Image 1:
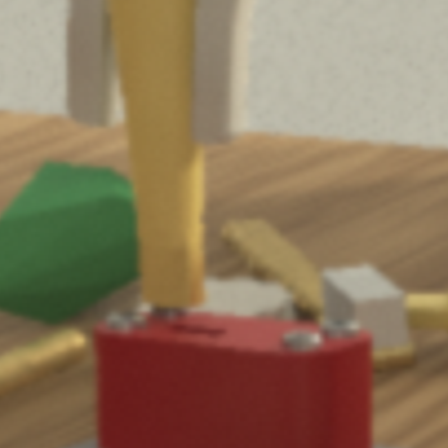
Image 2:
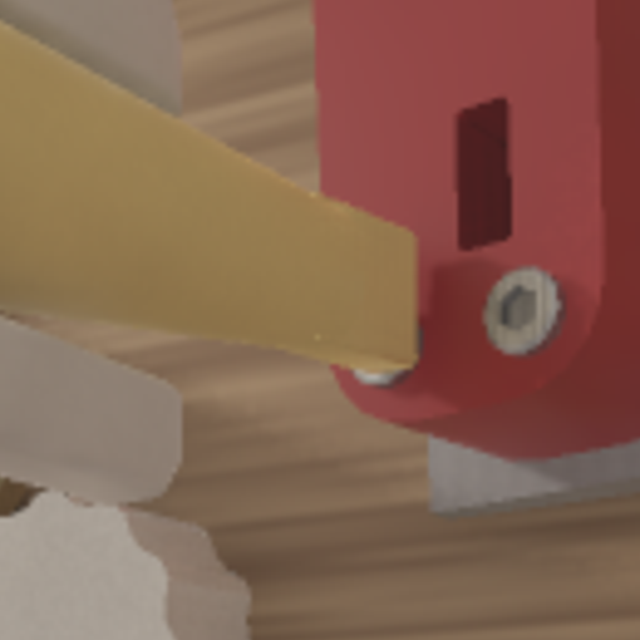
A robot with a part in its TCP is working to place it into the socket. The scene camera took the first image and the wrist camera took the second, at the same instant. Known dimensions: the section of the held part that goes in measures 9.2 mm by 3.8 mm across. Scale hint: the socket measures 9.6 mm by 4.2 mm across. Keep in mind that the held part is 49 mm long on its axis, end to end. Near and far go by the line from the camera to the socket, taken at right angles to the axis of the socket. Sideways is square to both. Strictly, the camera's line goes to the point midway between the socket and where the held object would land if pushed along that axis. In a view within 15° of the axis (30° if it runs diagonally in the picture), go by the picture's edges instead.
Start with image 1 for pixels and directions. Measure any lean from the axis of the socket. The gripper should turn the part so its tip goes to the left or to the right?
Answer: So the tip goes to the left.
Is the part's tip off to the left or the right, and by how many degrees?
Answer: The right, 2°
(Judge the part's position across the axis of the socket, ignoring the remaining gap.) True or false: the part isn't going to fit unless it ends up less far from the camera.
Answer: True
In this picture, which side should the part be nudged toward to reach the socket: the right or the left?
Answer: It should be nudged toward the right.
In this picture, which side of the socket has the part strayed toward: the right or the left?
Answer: It has strayed toward the left.
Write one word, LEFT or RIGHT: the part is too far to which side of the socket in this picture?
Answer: LEFT
